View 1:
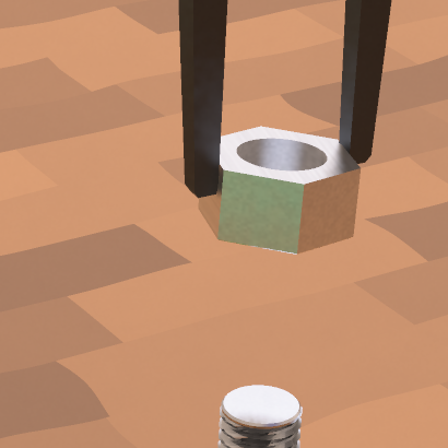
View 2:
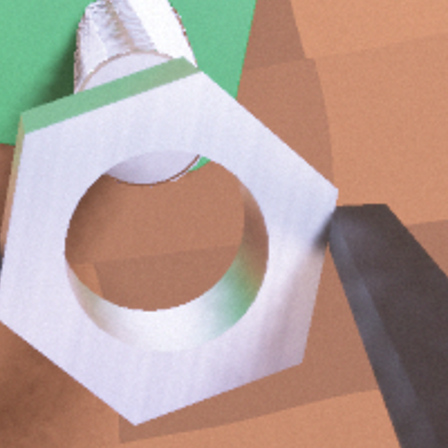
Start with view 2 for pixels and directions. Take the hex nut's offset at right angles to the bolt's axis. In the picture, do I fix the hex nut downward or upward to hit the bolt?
Fix it upward in the picture.
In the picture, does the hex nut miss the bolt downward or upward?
It misses downward in the picture.
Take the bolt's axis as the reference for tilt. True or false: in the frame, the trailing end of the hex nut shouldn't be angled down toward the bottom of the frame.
False
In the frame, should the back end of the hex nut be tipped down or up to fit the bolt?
down
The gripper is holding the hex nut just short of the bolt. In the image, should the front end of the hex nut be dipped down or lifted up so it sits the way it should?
up
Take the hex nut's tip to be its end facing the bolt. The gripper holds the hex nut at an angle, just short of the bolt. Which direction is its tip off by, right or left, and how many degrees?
Left, 4 degrees
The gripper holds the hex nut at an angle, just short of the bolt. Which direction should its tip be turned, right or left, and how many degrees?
Right, 4 degrees
